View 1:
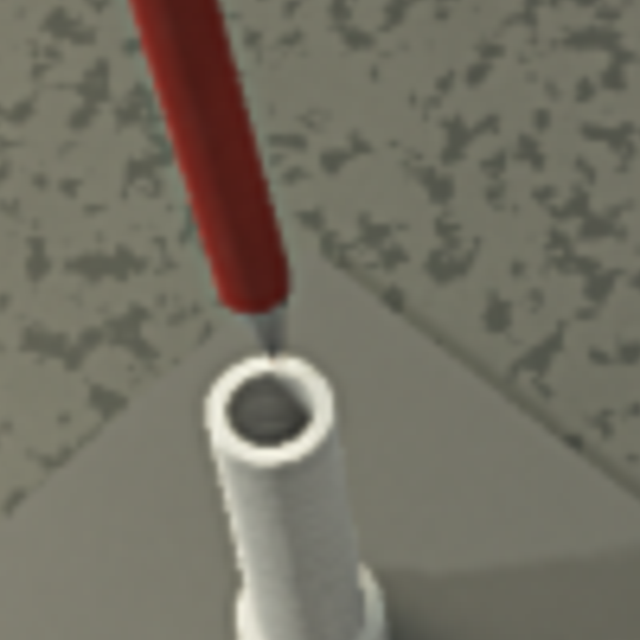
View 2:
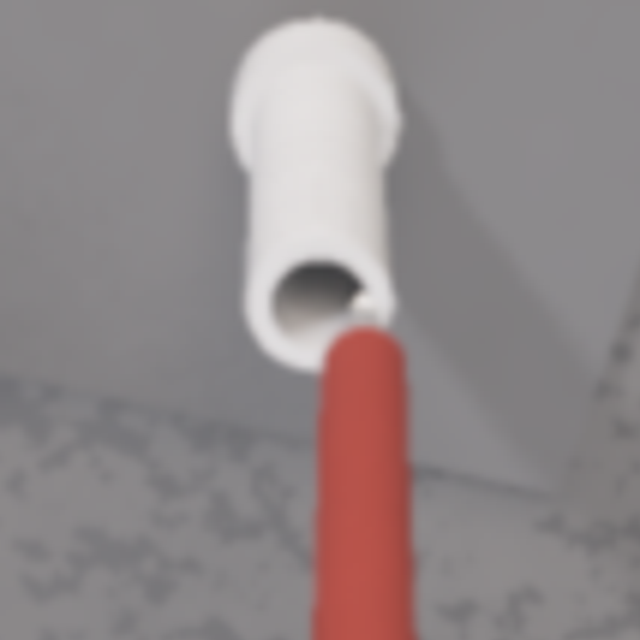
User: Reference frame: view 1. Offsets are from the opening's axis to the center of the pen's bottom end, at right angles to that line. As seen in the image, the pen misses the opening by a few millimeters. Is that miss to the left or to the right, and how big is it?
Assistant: To the right, 1.7 mm
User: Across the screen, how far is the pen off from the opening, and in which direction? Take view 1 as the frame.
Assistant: 1.7 mm to the right
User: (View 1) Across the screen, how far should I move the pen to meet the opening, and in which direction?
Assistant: 1.7 mm to the left
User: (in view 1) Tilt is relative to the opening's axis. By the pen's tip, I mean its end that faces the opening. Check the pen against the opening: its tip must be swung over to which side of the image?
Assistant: Left
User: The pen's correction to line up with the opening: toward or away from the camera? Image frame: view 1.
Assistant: Toward
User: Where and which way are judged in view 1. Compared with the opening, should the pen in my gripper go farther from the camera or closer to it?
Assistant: It should go closer to the camera.
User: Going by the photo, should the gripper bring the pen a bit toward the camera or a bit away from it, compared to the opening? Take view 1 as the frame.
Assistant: A bit toward the camera, 3.8 mm.
